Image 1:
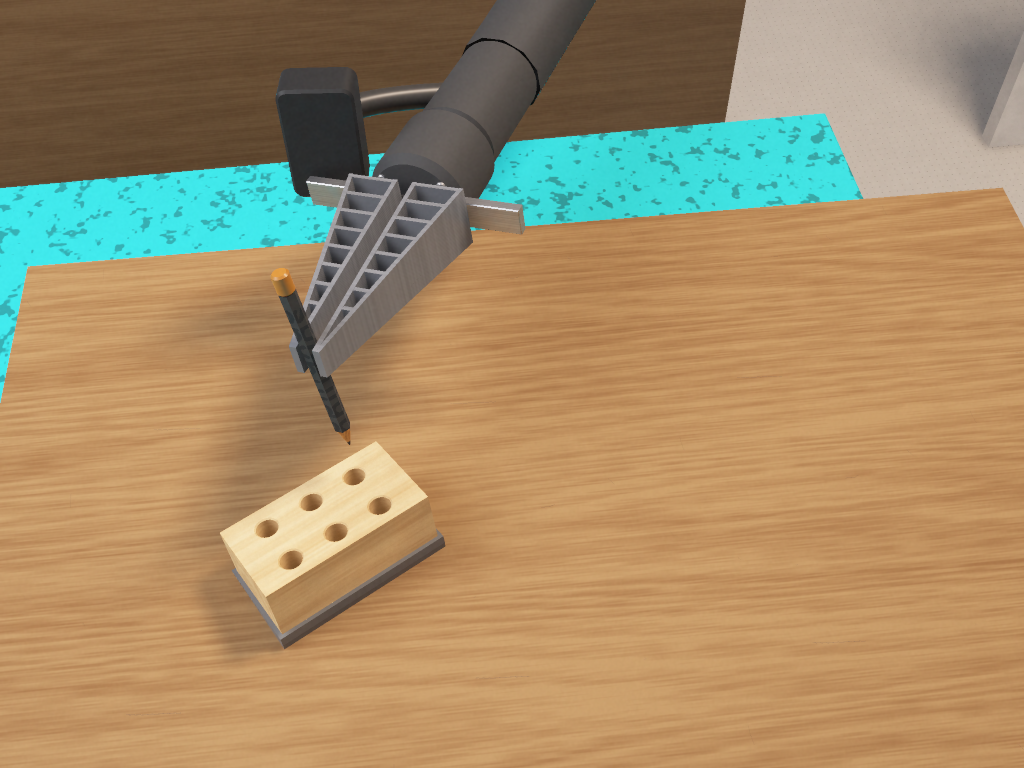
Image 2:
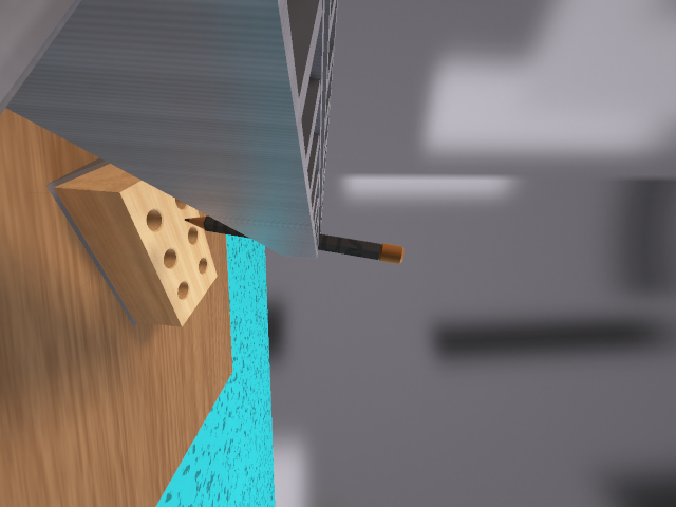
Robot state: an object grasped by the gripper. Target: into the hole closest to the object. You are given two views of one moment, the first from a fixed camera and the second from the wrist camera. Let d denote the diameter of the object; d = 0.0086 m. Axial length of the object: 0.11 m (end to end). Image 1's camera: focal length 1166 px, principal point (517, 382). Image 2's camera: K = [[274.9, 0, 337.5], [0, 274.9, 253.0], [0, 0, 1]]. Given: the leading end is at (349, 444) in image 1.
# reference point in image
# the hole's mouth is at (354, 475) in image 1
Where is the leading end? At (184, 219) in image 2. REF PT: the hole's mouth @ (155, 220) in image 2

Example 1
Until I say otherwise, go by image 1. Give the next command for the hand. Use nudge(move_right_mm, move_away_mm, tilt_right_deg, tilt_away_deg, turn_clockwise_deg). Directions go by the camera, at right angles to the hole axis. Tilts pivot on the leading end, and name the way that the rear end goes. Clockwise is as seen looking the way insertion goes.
nudge(-2.6, -3.9, 4, -3, 0)
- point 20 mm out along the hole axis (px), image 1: (345, 449)
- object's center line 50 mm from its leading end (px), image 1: (319, 371)
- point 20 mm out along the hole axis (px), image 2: (192, 223)
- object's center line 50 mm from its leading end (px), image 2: (280, 235)
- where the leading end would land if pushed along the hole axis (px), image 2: (149, 216)
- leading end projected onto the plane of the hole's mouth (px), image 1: (357, 469)

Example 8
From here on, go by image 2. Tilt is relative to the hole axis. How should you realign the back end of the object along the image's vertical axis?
Tilt it up

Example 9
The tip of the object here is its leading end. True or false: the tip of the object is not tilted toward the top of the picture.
False
